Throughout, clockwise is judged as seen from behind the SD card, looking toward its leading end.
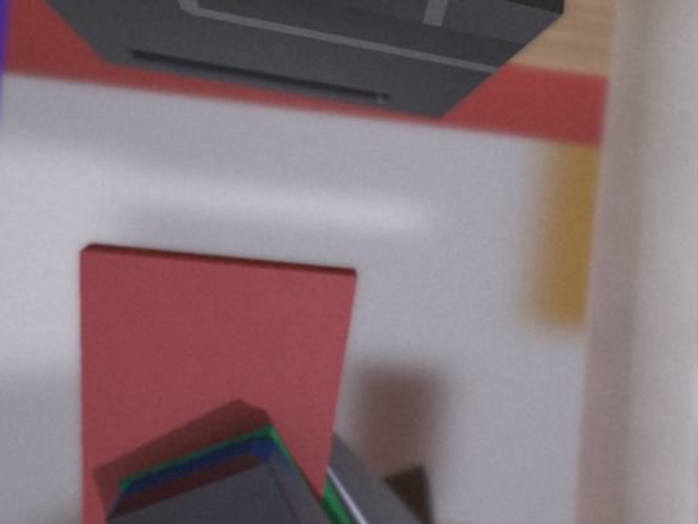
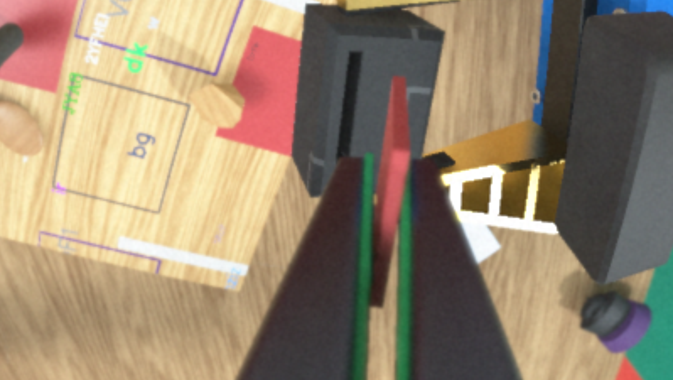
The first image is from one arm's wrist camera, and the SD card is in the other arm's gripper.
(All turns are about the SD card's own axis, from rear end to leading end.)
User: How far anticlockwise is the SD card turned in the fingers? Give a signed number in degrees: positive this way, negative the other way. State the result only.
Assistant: -6
